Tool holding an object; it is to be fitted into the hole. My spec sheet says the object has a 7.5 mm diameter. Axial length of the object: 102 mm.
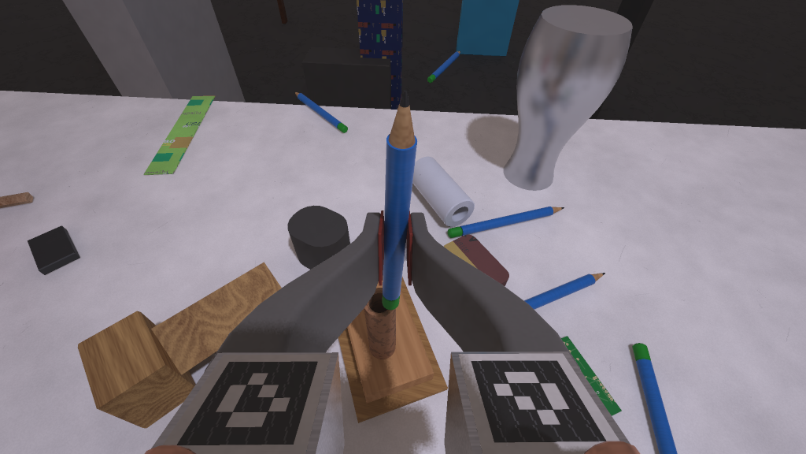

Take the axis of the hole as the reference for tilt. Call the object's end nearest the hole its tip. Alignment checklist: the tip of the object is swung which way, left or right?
left

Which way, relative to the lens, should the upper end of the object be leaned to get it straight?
Away from the lens

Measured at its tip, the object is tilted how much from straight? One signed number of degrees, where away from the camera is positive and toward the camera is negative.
+4°

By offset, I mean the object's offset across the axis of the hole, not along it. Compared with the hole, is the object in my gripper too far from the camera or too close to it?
It's too close to the camera.

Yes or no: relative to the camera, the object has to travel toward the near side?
No

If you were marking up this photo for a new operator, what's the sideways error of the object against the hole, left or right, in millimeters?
Right, 4.8 mm

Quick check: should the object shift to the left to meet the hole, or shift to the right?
It should shift to the left.
